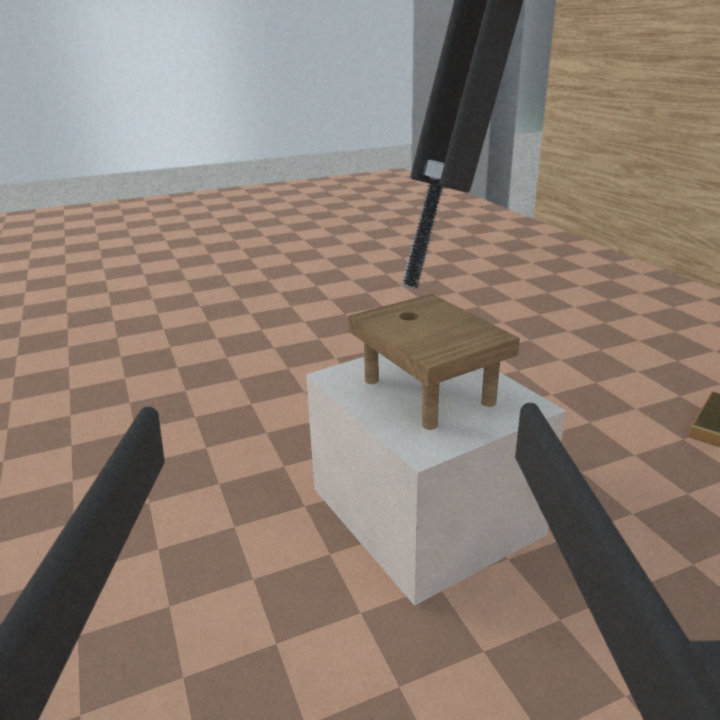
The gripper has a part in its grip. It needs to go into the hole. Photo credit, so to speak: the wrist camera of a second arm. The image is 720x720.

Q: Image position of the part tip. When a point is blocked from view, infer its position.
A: x=409, y=286
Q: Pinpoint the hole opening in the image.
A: x=408, y=316
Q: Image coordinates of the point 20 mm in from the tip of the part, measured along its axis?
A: x=425, y=225
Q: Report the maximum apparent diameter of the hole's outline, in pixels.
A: 20
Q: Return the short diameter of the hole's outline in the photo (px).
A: 8
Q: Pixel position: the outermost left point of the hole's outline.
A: x=398, y=316
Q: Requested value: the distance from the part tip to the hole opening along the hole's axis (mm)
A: 10.8
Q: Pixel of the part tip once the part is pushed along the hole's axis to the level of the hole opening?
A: x=409, y=316
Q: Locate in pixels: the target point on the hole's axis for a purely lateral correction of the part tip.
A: x=409, y=286
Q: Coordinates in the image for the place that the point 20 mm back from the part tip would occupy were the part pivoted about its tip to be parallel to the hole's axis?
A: x=410, y=225
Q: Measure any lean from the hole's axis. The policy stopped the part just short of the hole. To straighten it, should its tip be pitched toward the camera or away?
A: Its tip should be pitched away from the camera.
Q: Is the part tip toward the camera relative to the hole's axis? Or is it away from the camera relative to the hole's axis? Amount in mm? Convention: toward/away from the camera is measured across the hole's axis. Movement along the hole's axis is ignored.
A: 0.1 mm toward
